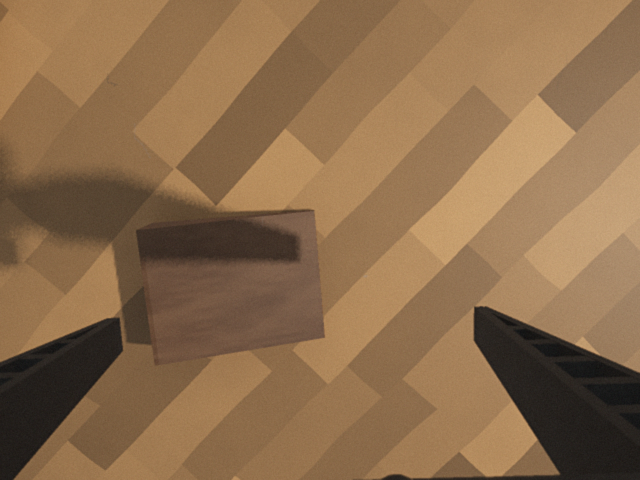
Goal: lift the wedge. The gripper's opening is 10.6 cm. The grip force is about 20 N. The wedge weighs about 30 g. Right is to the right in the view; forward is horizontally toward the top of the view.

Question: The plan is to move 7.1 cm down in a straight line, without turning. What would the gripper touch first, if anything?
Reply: The wedge
